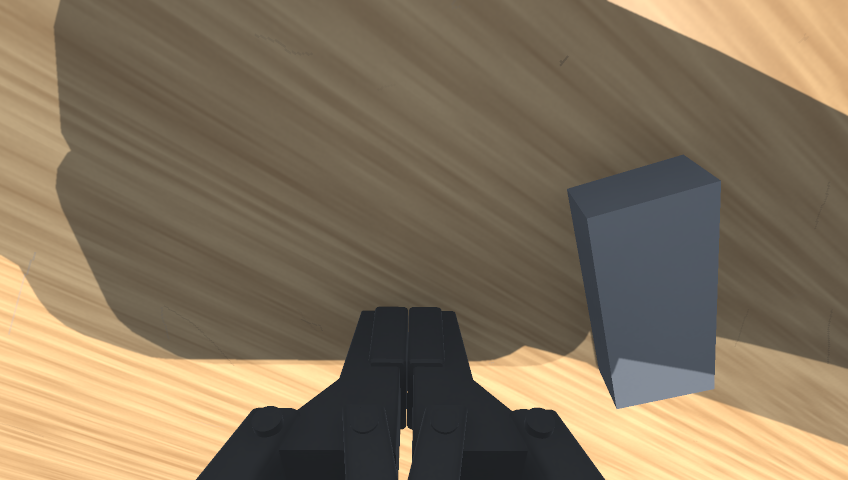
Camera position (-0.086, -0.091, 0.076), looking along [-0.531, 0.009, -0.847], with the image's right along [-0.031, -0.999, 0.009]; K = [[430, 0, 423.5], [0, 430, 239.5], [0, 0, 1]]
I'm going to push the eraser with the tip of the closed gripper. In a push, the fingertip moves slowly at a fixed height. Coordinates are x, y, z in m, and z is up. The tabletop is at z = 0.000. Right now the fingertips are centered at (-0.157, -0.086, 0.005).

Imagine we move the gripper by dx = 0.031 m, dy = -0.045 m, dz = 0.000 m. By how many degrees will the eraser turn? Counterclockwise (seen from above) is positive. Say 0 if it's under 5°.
-39

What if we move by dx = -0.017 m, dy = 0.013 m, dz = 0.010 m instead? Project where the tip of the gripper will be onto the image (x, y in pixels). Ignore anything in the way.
(353, 427)

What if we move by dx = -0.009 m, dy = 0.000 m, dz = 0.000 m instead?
(410, 367)

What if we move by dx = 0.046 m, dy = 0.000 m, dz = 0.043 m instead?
(370, 316)
